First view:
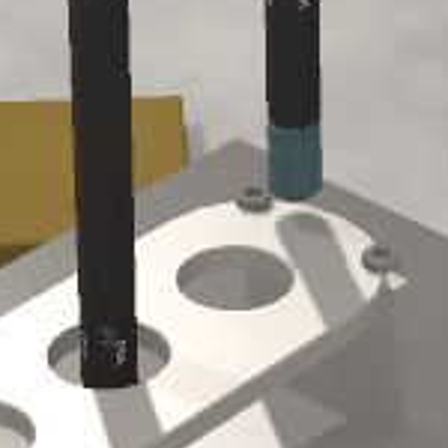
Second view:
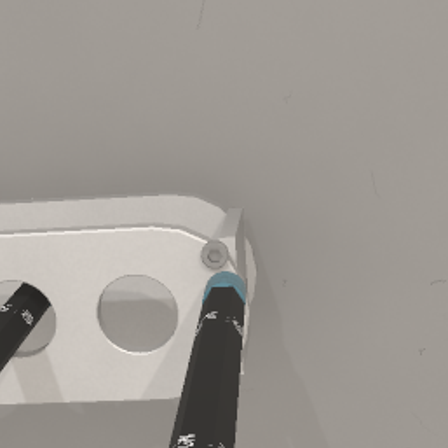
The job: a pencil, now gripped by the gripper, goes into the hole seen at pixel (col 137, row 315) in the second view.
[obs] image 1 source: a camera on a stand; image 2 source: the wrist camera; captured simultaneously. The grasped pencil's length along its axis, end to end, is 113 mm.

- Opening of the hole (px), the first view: [235, 277]
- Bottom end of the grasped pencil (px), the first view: [295, 192]
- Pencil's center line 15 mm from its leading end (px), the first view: [293, 93]
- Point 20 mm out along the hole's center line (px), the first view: [234, 147]
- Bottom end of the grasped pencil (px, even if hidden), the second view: [225, 290]
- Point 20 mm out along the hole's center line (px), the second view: [119, 351]
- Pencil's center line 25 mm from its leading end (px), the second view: [220, 325]
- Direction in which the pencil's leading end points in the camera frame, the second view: [0.06, -0.28, 0.96]
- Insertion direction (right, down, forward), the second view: [0.10, -0.35, 0.93]
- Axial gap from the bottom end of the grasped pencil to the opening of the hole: 3 mm
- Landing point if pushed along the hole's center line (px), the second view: [227, 285]
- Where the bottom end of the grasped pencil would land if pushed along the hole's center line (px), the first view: [294, 212]
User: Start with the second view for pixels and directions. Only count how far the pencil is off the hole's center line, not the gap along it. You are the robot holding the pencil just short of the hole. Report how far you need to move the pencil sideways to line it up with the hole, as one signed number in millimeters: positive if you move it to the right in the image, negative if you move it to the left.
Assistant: -14 mm
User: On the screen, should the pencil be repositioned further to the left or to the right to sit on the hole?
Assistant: It should be repositioned further to the left.
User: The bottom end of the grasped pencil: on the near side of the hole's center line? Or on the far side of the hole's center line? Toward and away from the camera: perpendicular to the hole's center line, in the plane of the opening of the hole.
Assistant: Near side
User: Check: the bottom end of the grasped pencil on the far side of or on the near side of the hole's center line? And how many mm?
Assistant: 12 mm to the near side
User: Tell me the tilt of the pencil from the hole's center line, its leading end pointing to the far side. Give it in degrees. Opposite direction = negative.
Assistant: 4
